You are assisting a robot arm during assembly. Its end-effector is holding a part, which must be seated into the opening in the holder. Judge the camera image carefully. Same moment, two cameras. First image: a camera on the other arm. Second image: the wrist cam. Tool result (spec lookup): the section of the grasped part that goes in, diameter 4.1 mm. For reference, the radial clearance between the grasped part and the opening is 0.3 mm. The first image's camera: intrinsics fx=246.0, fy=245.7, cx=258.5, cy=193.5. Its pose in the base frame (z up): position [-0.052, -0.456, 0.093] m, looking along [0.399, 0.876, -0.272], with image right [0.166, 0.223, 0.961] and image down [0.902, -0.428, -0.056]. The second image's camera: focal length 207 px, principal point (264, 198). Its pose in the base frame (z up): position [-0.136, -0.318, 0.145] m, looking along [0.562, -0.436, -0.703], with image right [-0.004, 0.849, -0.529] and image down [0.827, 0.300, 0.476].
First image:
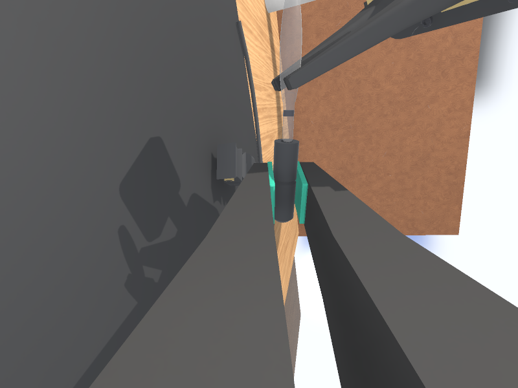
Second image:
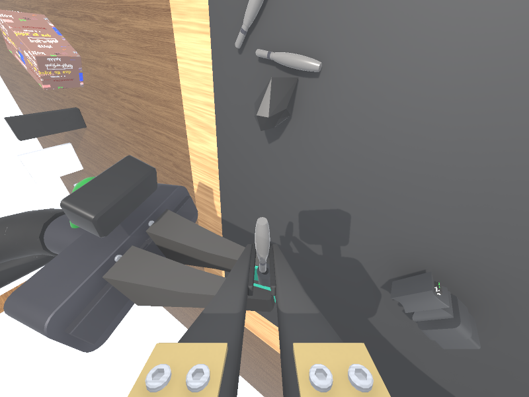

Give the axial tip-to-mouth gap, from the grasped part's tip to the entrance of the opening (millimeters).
0.2 mm
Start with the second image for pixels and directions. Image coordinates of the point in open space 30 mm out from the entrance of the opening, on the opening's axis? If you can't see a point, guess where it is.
(262, 242)
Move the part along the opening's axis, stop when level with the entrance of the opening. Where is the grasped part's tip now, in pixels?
(262, 270)
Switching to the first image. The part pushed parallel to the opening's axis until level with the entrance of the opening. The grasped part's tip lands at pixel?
(287, 141)
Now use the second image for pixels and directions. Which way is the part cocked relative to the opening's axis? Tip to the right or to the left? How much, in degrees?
left, 3°
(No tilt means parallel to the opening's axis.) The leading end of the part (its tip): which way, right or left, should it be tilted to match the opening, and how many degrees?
Right, 3°
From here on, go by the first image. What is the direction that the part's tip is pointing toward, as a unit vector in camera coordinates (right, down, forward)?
[0.01, 0.93, 0.36]
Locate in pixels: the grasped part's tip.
(287, 141)
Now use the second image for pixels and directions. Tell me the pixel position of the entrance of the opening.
(265, 270)
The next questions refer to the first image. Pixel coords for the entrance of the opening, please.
(286, 141)
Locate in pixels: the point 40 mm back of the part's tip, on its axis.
(291, 19)
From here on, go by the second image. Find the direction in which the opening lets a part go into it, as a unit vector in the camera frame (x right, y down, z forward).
[0.05, 0.72, 0.69]
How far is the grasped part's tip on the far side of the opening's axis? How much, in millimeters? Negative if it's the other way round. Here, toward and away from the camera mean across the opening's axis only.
0.4
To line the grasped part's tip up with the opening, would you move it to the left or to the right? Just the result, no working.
right
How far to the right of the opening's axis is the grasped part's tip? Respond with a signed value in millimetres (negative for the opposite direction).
-1.3
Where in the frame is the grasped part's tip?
(262, 270)
